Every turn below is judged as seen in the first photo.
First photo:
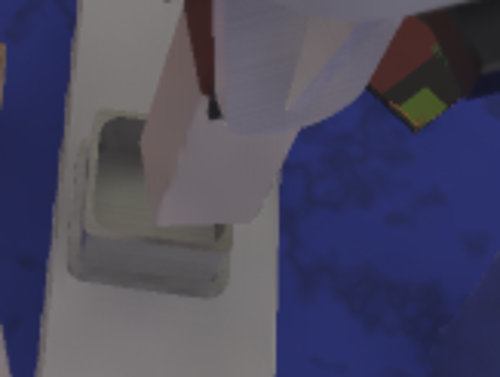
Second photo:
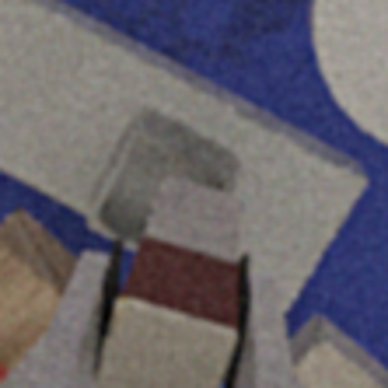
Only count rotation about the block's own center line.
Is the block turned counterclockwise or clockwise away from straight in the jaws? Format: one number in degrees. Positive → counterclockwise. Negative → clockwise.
-10
